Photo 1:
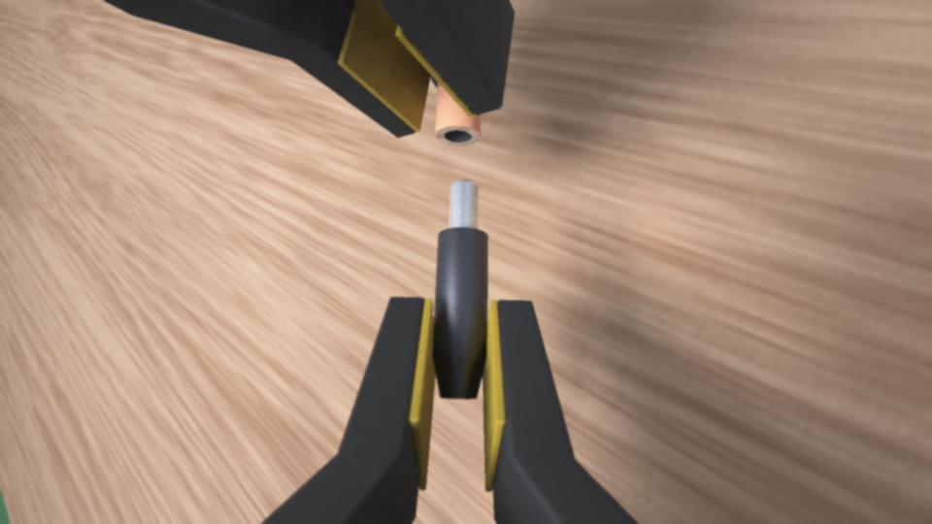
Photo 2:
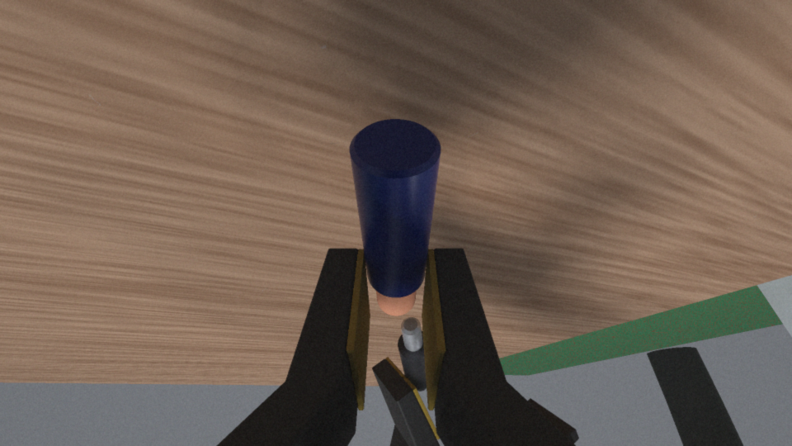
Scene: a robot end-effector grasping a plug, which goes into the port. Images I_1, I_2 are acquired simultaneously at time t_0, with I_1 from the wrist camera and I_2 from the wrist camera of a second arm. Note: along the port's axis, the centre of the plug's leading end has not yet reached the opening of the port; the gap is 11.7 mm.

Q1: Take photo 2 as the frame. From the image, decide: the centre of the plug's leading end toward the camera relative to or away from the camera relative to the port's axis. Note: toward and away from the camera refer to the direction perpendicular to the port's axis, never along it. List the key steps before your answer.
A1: Photo 2: tip at (410, 324), port at (396, 297)
Photo 1: tip at (464, 184), port at (458, 136)
Let g be the gap along the axis, d the offset away from photo 2's camera, and s the offset to the right in photo 2
s ≈ 4.0 mm
In photo 2 it looks 7.3 mm out along the axis: 0.44 g - 0.9 d + 0.05 s = 7.3
In photo 1 it looks 8.9 mm out along the axis: 0.91 g + 0.33 d - 0.27 s = 8.9
Solving: g = 11.7 mm, d = -2.1 mm
Final answer: toward
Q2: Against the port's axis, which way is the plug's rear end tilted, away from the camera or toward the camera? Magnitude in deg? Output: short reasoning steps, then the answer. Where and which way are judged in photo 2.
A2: Tip at (410, 324)
30 mm back along its center line: (418, 370)
If it were straight, that would be at (407, 357)
The difference has a component of 12.6 px toward the camera
At about 3.09 px/mm, that's 12.6 / 3.09 = 4.1 mm
Its rear end leans asin(4.1 / 30) = 8° that way, so its tip points away from the camera
Final answer: toward, 8 degrees
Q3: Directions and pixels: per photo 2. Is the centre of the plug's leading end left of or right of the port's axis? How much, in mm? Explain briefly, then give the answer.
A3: Tip at (410, 324), port at (396, 297)
Gap along the axis ≈ 11.7 mm
Pushed straight in, it lands at (412, 306)
Its miss has a component of 16.0 px right
Scale that way ≈ 4.05 px/mm
Offset = 16.0 / 4.05 = 4.0 mm
Final answer: right, 4.0 mm
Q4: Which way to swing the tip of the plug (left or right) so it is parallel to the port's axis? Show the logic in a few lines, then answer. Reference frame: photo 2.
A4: Tip at (410, 324)
30 mm back along its center line: (418, 370)
If it were straight, that would be at (407, 357)
The difference has a component of 10.5 px right
At about 2.95 px/mm, that's 10.5 / 2.95 = 3.6 mm
Its rear end leans asin(3.6 / 30) = 7° that way, so its tip points left
Final answer: right
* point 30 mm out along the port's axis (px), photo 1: (451, 278)
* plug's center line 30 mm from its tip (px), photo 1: (460, 338)
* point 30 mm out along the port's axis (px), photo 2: (396, 339)
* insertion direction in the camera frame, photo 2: [0.00, -0.63, -0.78]
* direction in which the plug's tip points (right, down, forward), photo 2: [-0.12, -0.73, -0.68]
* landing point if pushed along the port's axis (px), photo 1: (467, 127)
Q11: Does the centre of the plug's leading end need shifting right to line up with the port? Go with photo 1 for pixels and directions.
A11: no
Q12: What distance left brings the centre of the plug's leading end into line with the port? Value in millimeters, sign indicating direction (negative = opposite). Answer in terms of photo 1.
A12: 1.8
